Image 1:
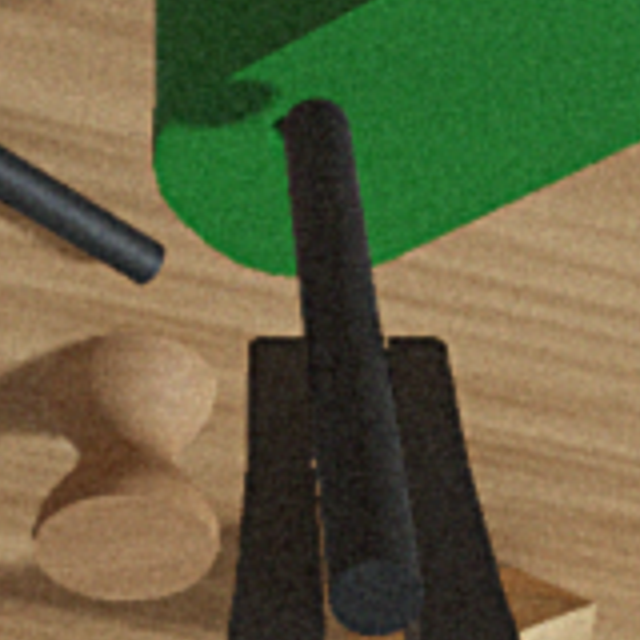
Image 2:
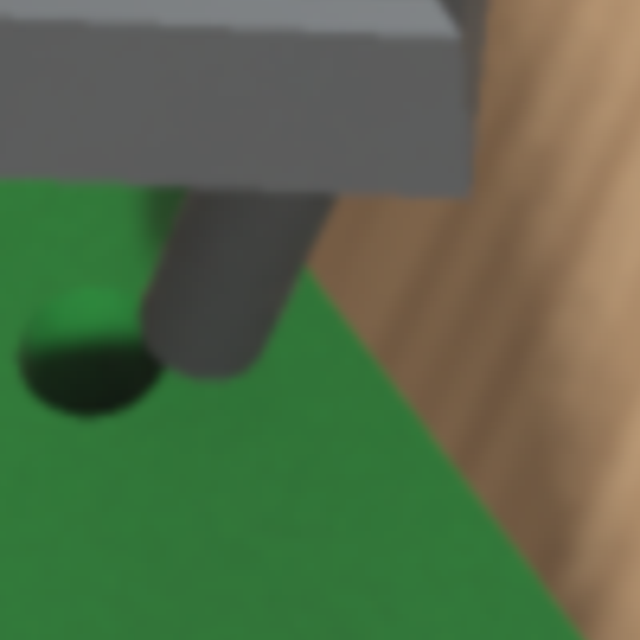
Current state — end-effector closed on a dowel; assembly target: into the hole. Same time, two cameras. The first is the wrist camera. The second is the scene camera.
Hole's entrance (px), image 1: (304, 137)
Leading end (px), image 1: (316, 127)
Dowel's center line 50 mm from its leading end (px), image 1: (365, 510)
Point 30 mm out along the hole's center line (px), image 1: (322, 424)
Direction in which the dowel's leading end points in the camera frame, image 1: [0.00, -0.39, 0.92]
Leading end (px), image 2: (204, 322)
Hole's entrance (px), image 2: (92, 352)
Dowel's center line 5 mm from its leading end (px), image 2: (231, 262)
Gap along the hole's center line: 3.8 mm
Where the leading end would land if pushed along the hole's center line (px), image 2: (210, 370)
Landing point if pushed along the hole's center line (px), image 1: (313, 95)
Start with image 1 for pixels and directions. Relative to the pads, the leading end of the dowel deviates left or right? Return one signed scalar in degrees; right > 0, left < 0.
0
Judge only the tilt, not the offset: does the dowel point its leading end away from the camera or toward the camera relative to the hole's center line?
Away
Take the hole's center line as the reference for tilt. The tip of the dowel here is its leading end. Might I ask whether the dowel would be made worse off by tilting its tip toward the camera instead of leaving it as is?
No
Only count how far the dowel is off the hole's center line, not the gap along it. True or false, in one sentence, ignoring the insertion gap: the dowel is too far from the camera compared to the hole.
False, it is not too far from the camera.
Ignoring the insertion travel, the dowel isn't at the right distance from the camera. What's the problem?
It's too close to the camera.
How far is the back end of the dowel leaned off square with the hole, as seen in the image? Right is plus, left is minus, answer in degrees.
2°
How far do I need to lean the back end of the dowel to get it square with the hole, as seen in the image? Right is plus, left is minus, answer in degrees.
-2°
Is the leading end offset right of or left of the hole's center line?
Right
